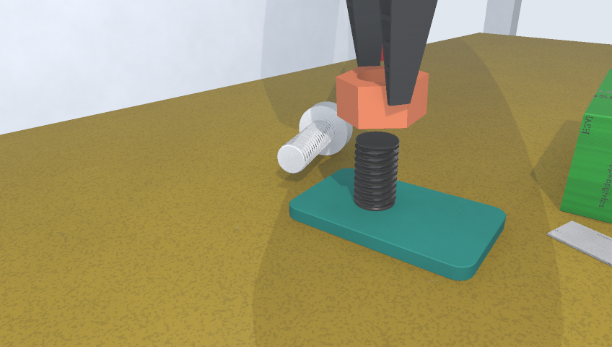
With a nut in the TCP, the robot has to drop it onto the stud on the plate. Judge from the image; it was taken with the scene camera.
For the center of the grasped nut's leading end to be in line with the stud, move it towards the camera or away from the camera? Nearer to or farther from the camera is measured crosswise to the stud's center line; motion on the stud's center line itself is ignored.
Away

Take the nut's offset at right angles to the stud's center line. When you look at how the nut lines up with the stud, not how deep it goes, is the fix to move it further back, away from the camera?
Yes

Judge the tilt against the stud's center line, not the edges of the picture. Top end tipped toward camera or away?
toward

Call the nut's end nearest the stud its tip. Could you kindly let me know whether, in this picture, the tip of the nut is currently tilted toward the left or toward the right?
The tip is tilted toward the right.
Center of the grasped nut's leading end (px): (381,115)
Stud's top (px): (377,138)
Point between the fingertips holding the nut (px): (382,90)
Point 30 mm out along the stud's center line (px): (380,81)

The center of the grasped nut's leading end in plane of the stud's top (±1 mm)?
No
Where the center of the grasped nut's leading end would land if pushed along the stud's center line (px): (379,141)
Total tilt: 3°
